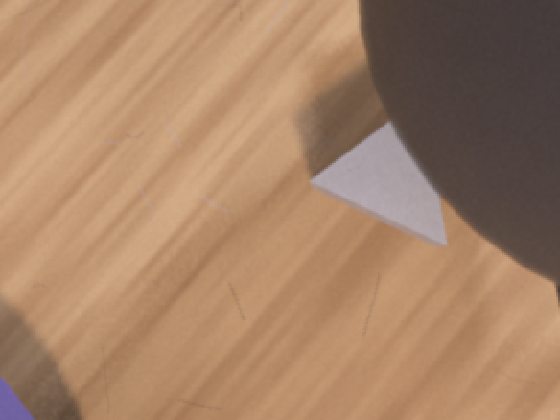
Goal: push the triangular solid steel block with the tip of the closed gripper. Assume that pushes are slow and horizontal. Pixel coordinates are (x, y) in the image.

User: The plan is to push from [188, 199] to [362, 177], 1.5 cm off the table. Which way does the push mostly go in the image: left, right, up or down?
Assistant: right

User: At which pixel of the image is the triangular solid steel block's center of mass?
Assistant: [389, 178]

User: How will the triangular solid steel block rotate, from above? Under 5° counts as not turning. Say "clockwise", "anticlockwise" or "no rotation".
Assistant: no rotation
